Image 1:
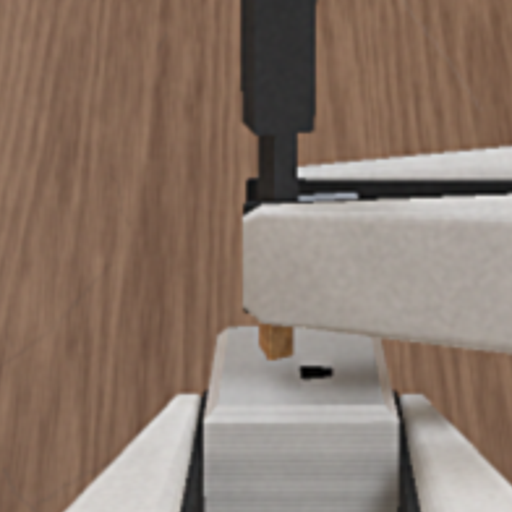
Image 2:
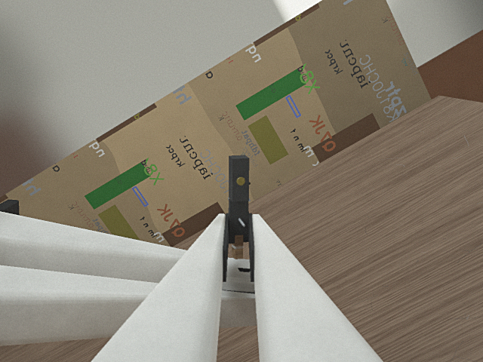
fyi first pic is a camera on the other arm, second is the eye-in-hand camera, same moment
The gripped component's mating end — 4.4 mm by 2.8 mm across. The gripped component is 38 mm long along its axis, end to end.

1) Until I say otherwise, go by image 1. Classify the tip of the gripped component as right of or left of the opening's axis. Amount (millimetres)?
left, 3.9 mm
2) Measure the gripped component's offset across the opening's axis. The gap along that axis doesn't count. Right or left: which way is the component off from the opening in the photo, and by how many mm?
Left, 3.9 mm
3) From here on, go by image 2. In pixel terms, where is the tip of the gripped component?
[238, 257]
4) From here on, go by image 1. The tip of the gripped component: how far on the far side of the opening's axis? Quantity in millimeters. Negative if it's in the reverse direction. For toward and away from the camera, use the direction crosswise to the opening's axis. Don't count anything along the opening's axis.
-2.6
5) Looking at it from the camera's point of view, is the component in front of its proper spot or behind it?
front
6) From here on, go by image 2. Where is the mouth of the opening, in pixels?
[244, 270]
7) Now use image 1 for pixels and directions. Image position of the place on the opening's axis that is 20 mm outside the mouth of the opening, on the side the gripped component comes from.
[316, 174]
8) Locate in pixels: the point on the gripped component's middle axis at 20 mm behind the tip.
[277, 153]
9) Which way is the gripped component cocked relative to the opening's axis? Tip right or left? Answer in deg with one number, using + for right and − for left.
-0.5
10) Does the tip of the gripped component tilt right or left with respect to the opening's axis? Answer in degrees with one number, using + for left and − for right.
0.5
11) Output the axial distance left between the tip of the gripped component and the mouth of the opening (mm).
2.9 mm
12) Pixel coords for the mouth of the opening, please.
[316, 372]
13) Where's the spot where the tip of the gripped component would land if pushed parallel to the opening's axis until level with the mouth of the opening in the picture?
[276, 380]
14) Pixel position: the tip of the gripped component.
[276, 352]
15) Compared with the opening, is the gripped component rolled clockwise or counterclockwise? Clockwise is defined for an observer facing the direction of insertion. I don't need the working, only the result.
counterclockwise
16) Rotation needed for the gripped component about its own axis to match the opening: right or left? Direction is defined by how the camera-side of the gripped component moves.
left
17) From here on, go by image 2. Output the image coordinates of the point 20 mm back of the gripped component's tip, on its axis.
[238, 205]
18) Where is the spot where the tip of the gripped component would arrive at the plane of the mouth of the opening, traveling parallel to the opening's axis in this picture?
[237, 264]
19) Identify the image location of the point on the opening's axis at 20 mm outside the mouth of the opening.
[250, 217]
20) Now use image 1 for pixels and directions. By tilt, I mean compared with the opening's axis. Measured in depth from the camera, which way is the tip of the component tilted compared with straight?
Away from the camera
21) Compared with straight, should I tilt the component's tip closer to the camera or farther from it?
Closer to the camera.
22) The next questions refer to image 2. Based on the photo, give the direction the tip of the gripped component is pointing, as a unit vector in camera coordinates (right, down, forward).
[-0.01, 0.97, 0.25]
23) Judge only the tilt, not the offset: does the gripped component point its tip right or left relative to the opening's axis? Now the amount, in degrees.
right, 5.3 deg
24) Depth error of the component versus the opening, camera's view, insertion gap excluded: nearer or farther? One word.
farther
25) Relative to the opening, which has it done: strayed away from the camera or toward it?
away
